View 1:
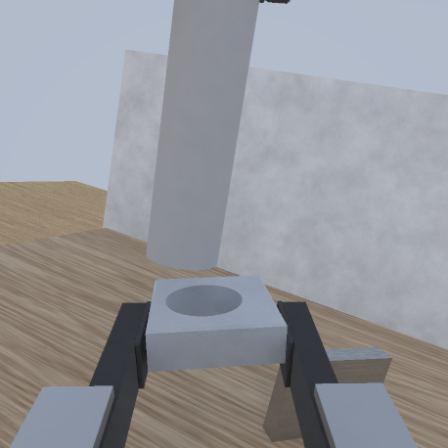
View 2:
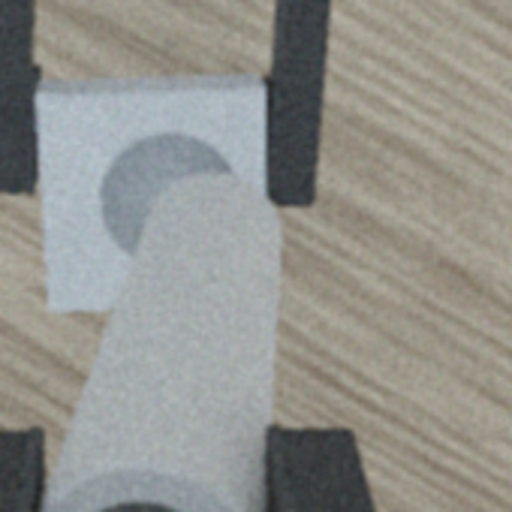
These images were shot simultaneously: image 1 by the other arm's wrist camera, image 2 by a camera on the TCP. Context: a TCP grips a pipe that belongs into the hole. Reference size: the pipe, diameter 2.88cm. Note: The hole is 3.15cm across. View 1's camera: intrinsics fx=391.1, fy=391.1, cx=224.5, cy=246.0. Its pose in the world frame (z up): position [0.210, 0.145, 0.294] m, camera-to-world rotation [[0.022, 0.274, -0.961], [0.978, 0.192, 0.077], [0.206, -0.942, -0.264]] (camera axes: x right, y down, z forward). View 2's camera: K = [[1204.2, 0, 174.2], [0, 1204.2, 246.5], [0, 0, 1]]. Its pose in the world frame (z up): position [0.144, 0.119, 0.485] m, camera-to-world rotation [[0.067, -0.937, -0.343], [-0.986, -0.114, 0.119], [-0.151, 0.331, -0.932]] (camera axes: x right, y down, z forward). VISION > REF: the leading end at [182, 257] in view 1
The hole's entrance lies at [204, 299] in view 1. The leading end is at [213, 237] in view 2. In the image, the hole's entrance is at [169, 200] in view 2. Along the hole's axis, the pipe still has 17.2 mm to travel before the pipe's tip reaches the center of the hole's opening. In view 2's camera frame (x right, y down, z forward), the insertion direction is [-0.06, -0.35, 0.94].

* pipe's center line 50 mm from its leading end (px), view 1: [199, 130]
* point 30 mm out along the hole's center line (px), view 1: [202, 227]
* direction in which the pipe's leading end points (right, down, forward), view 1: [-0.16, 0.96, 0.25]
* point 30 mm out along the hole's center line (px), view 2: [177, 247]
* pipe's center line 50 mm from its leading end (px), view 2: [192, 336]
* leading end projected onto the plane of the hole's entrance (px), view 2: [206, 211]
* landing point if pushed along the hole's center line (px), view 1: [183, 297]
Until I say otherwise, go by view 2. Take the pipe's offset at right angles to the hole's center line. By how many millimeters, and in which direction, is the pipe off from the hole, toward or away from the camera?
4.4 mm away from the camera
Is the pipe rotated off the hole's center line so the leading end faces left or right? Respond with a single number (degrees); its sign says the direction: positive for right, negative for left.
9.2
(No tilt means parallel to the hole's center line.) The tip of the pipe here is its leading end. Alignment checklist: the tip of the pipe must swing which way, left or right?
left
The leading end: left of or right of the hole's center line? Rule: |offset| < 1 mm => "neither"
right
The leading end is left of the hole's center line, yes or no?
no
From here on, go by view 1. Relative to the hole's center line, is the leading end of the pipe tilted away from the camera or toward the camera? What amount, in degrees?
toward, 0.4°
